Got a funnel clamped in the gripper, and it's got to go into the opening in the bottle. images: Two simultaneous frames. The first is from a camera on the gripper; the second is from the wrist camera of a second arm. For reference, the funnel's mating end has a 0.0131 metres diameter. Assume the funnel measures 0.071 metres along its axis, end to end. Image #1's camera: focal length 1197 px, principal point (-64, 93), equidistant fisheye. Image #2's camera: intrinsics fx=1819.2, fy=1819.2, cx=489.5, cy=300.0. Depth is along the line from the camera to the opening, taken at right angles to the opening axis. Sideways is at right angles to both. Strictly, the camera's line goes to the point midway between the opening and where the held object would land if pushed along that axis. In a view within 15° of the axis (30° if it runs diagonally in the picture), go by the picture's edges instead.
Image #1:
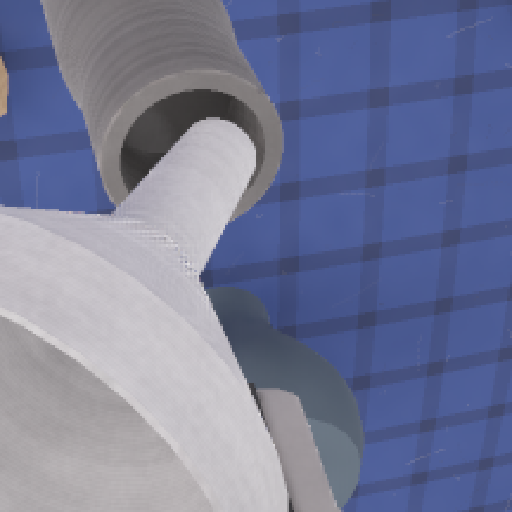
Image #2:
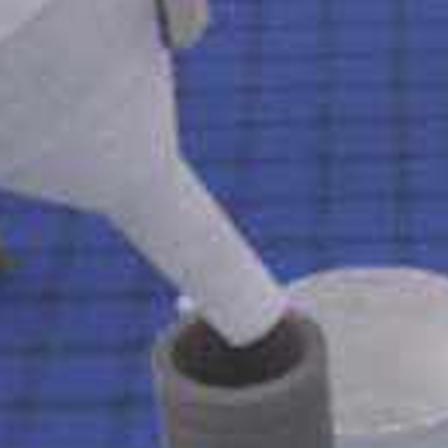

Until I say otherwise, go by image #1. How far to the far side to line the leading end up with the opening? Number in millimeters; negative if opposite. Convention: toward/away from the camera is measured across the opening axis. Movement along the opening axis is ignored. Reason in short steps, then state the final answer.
Image #1: leading end at (219, 153), opening at (193, 156)
Image #2: leading end at (257, 318), opening at (239, 347)
Let g be the gap along the axis, d the offset away from image #1's camera, and s the offset to the right in image #1
s ≈ 3.3 mm
In image #1 it looks 1.0 mm out along the axis: 0.53 g + 0.85 d - 0.02 s = 1.0
In image #2 it looks 4.0 mm out along the axis: 0.82 g - 0.56 d + 0.12 s = 4.0
Solving: g = 3.7 mm, d = -1.0 mm
So: +1.0
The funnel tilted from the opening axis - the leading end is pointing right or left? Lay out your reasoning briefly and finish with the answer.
Leading end at (219, 153)
50 mm back along its center line: (54, 383)
If it were straight, that would be at (329, 398)
The difference has a component of 248.8 px left
At about 10.04 px/mm, that's 248.8 / 10.04 = 24.8 mm
Its rear end leans asin(24.8 / 50) = 30° that way, so its leading end points right
So: right
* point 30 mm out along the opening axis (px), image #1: (246, 282)
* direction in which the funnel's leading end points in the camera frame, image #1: [0.51, -0.43, 0.75]
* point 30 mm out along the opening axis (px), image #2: (221, 170)
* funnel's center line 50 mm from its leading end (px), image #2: (35, 60)
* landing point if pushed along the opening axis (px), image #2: (259, 339)
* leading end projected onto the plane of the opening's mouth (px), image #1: (212, 140)
